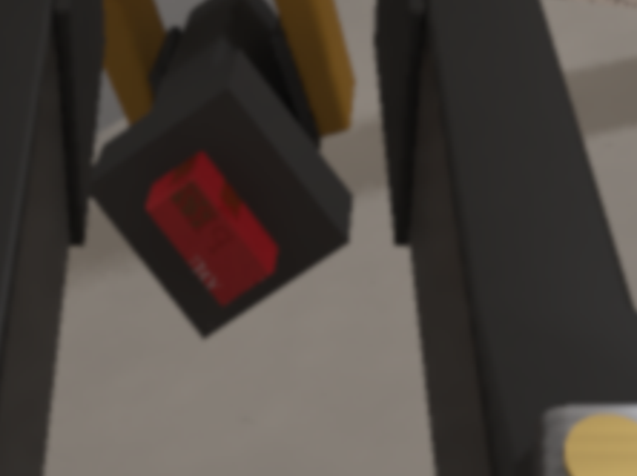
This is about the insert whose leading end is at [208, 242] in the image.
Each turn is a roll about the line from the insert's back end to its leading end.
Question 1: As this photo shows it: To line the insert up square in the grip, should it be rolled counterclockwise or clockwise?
Clockwise
